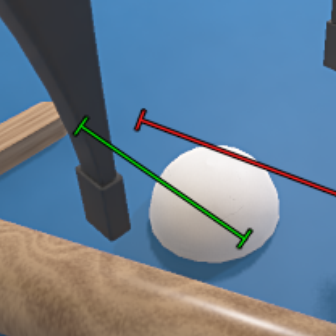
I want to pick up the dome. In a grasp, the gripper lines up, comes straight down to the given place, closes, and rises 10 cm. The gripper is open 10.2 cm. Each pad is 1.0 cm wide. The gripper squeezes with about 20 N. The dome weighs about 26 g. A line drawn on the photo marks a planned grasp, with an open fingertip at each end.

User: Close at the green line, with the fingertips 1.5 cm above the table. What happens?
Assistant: It slips out of the fingers as they lift.
